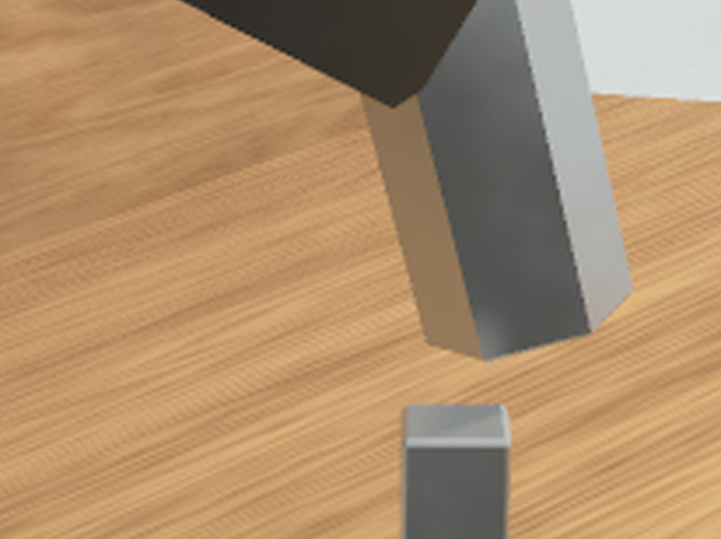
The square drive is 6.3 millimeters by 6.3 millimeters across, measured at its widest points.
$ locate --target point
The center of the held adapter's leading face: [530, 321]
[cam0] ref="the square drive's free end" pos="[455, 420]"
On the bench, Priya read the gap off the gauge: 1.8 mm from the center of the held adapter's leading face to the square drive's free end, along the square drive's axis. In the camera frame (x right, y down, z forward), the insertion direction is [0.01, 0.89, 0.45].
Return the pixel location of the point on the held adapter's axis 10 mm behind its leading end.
[493, 169]
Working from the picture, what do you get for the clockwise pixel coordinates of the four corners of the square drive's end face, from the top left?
[408, 403], [500, 403], [504, 437], [408, 437]
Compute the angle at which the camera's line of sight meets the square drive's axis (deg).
69
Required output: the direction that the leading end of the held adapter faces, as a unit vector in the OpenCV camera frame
[0.26, 0.86, 0.44]
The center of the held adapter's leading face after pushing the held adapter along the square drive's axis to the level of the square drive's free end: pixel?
[529, 347]
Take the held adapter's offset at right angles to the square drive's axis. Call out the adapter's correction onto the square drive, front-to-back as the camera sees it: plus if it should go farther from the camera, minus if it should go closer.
-13.3 mm
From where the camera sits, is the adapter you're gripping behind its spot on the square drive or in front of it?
Behind
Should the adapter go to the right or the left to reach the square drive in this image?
The left
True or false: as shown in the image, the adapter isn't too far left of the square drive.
True
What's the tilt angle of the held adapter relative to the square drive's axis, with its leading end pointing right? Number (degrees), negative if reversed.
15
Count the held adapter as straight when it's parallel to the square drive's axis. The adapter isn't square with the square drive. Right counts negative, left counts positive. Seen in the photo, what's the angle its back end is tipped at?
15°
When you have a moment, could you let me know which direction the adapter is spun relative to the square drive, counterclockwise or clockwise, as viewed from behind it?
Counterclockwise
